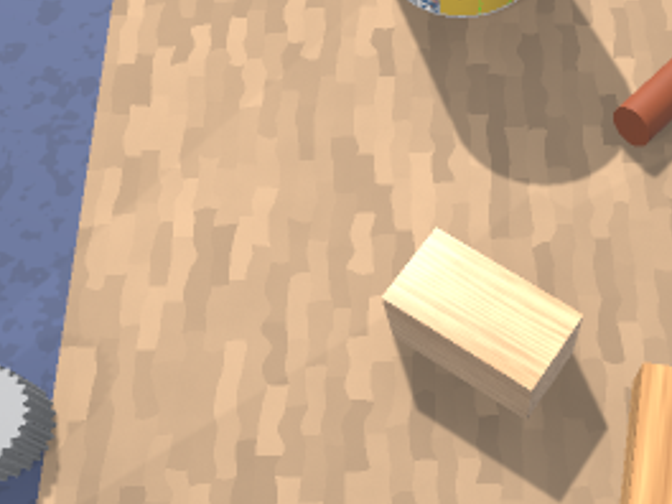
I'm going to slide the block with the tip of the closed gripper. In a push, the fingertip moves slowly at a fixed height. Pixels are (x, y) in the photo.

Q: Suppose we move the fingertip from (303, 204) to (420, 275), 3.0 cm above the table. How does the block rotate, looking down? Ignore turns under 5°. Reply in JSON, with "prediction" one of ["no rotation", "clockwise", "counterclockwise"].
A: {"prediction": "no rotation"}
